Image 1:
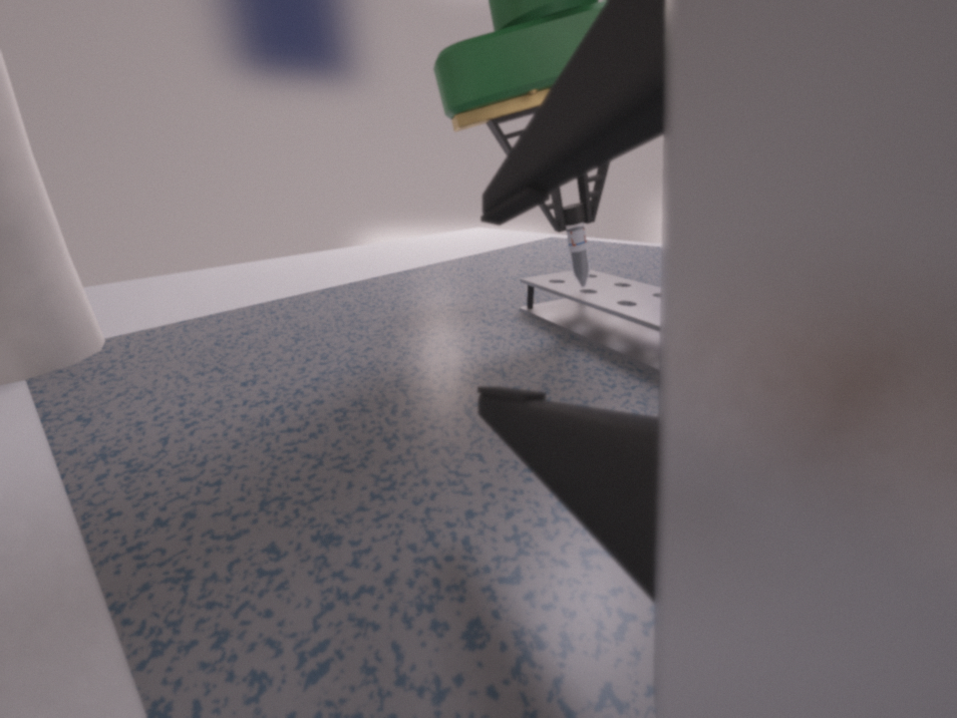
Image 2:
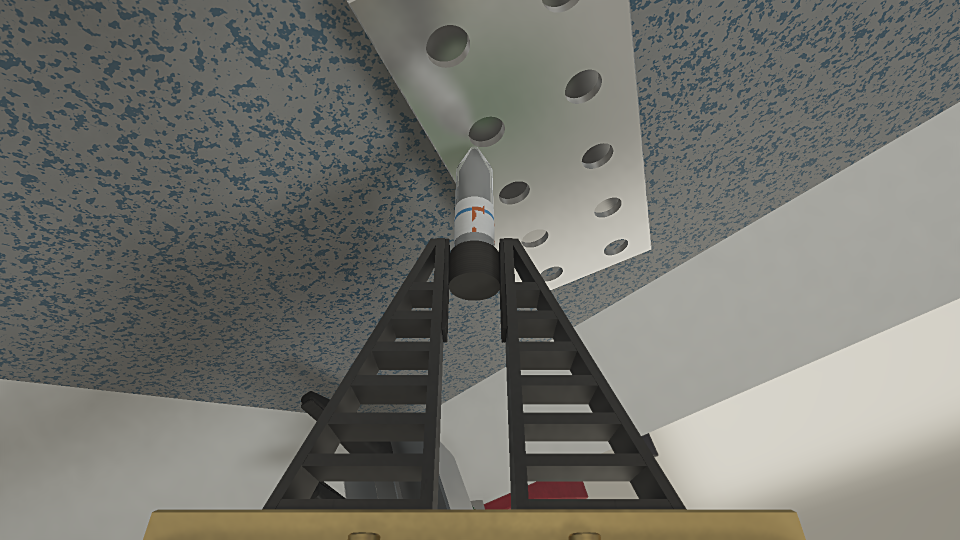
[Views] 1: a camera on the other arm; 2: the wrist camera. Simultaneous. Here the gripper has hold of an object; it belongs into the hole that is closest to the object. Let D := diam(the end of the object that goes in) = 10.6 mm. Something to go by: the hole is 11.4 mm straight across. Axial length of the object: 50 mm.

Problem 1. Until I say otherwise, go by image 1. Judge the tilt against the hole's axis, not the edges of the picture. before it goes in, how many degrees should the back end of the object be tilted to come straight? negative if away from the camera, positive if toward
-6°

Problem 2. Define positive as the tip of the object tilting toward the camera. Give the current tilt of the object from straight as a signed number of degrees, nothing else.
-6

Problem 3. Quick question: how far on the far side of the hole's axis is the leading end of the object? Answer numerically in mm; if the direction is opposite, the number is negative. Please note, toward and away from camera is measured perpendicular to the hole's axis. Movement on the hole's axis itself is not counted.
-4.5

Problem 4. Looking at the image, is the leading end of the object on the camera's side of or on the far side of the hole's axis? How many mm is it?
4.5 mm to the camera's side

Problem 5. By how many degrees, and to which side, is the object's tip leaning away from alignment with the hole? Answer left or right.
13 degrees, right

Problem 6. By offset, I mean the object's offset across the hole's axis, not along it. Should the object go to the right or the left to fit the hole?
It should go to the right.

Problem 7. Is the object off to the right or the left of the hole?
It's off to the left.
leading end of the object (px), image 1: [583, 287]
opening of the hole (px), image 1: [588, 291]
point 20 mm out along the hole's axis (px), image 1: [591, 259]
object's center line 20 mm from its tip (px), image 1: [579, 256]
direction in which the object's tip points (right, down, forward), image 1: [0.25, 0.86, 0.44]
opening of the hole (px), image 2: [486, 132]
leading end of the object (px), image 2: [474, 149]
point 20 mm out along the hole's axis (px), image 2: [505, 178]
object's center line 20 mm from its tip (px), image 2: [474, 198]
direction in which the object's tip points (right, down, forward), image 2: [0.00, -0.82, 0.57]
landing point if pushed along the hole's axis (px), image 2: [471, 142]
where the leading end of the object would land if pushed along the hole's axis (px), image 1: [583, 292]

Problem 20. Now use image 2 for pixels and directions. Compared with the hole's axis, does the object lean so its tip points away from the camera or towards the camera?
away

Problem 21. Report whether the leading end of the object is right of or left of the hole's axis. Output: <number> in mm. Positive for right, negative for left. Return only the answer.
-5.4

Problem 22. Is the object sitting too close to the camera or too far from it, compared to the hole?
Too far
